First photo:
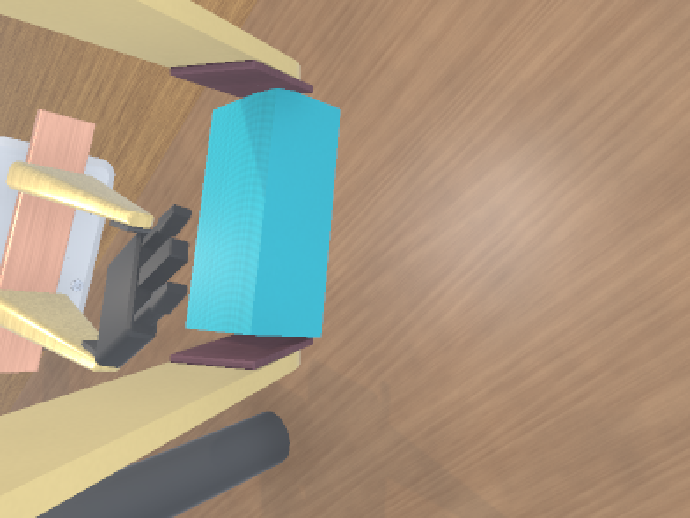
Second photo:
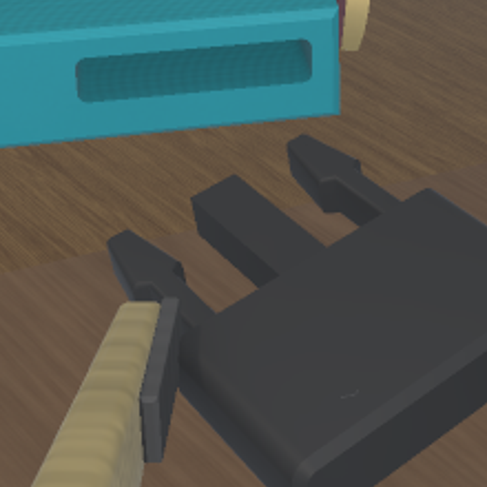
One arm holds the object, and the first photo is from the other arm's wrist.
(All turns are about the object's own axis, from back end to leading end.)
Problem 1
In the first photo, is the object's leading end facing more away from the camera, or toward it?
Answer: toward
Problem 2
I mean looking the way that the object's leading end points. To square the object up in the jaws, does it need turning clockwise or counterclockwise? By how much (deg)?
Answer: 9 degrees clockwise
